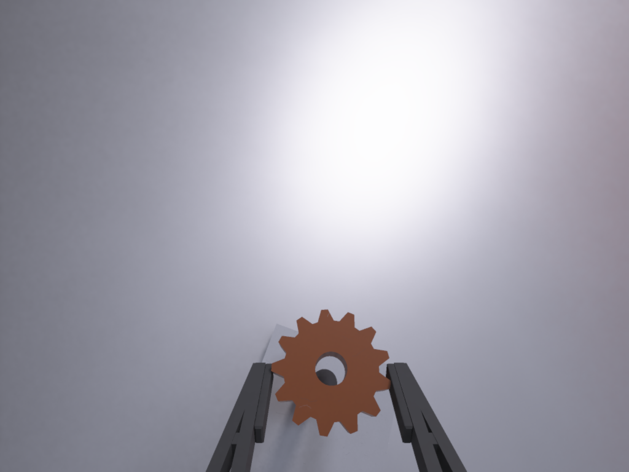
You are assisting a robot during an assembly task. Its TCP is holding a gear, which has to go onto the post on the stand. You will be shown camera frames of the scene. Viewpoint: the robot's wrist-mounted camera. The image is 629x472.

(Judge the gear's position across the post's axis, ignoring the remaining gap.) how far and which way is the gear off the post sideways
0.9 mm left

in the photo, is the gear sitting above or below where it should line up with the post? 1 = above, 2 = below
1

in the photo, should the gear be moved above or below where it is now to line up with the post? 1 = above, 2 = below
2

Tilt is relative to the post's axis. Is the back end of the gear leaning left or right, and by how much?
Left, 9°
